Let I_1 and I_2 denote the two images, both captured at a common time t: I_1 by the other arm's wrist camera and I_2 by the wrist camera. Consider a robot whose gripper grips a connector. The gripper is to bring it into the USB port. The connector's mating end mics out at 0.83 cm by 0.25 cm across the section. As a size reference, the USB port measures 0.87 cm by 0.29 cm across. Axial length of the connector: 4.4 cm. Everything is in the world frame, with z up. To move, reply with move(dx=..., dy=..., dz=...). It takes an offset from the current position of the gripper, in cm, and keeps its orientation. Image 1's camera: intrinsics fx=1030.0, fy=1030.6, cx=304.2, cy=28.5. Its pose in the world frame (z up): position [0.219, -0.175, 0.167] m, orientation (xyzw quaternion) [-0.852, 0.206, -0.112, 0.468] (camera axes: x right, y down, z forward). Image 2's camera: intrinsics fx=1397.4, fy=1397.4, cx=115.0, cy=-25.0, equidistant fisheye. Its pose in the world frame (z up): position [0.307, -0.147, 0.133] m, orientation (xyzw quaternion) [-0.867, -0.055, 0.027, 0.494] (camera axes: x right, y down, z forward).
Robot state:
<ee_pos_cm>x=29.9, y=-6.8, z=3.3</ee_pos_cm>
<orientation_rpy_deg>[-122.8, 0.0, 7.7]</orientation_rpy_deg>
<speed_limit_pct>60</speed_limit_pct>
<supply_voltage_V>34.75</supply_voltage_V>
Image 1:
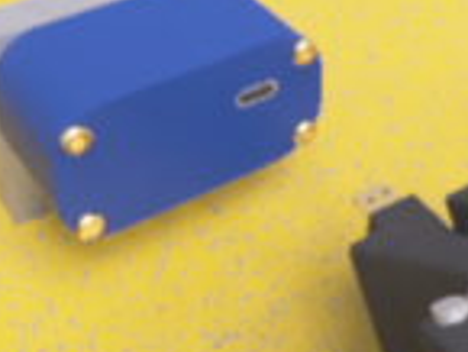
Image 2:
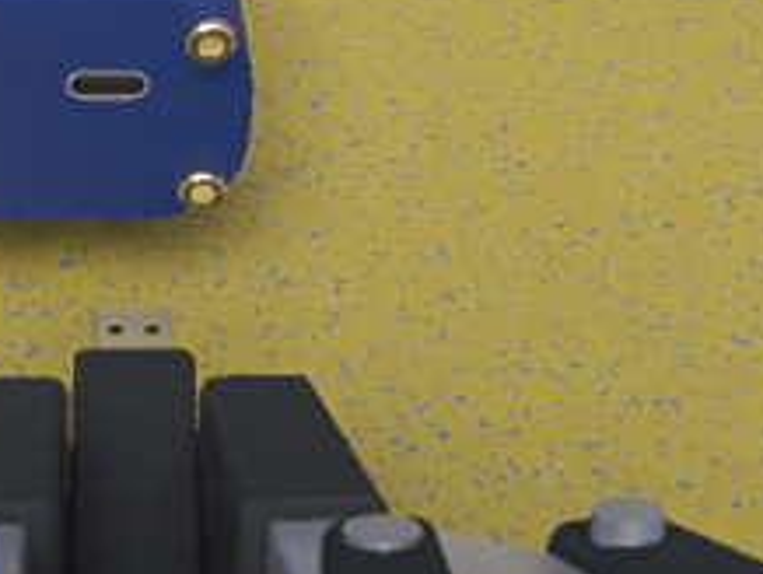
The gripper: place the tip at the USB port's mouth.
move(dx=-0.7, dy=3.5, dz=0.3)
